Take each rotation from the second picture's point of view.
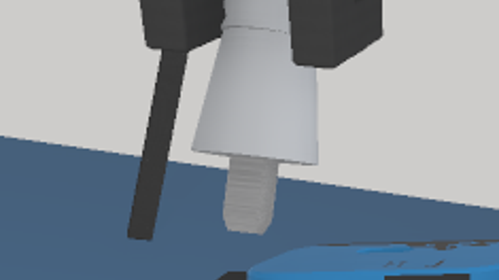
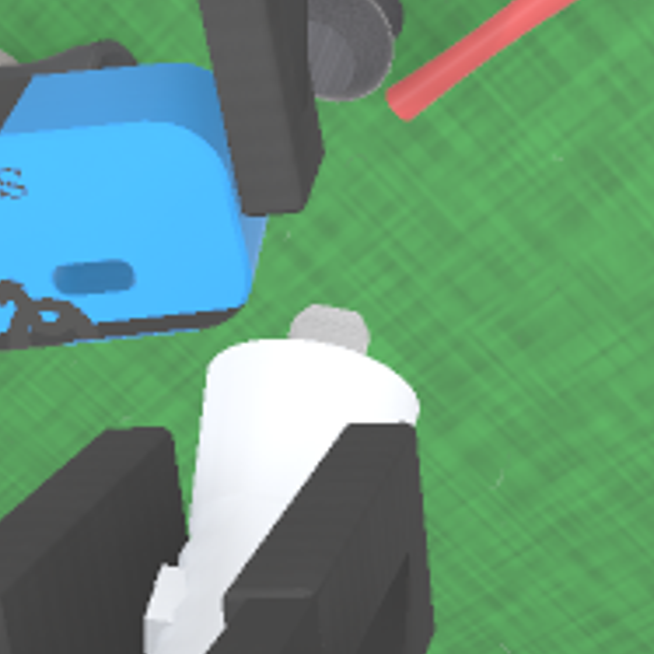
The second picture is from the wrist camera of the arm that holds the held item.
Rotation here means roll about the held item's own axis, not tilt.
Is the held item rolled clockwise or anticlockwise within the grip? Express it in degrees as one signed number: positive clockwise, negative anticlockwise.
16
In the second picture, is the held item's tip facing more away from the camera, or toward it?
away
